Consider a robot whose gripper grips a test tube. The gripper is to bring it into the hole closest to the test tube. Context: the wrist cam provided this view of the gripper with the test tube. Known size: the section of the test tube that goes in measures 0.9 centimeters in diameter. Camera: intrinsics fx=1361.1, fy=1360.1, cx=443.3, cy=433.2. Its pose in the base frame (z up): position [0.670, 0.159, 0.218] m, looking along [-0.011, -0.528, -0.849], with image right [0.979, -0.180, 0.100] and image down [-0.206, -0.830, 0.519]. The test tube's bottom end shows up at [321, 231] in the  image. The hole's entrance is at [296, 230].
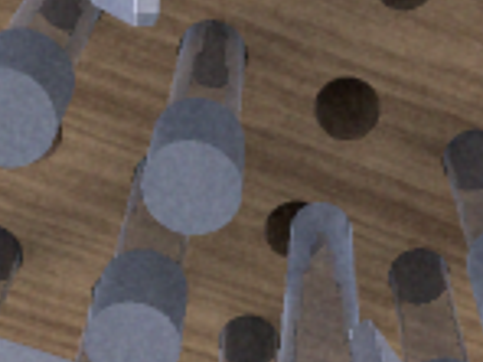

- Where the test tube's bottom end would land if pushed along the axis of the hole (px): [320, 210]

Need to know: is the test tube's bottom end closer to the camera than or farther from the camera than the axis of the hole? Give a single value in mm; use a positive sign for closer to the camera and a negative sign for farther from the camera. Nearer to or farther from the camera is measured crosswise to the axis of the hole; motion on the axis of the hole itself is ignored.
3
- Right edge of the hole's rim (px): [327, 229]

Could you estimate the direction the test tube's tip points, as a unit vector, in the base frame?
[-0.01, -0.15, -0.99]
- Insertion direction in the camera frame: [-0.10, -0.52, 0.85]

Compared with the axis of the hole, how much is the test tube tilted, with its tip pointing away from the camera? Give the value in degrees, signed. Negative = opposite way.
8

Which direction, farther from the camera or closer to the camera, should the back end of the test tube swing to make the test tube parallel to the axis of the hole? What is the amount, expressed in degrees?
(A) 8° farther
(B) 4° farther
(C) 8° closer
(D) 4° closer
A
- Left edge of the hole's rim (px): [264, 231]
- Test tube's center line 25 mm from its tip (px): [321, 280]
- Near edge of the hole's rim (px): [294, 200]

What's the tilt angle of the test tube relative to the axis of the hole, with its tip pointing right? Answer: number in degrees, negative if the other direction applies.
1

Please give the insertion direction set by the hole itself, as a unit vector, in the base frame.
[0.00, 0.00, -1.00]

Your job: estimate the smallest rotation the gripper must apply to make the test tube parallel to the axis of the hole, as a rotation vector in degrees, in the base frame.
[8, -1, 0]
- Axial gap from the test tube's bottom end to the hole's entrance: 8 mm

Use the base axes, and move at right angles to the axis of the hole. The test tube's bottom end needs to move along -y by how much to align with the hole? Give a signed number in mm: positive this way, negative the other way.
2
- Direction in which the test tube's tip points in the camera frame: [-0.08, -0.39, 0.92]

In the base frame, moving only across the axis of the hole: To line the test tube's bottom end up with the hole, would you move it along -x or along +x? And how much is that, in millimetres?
4 mm -x
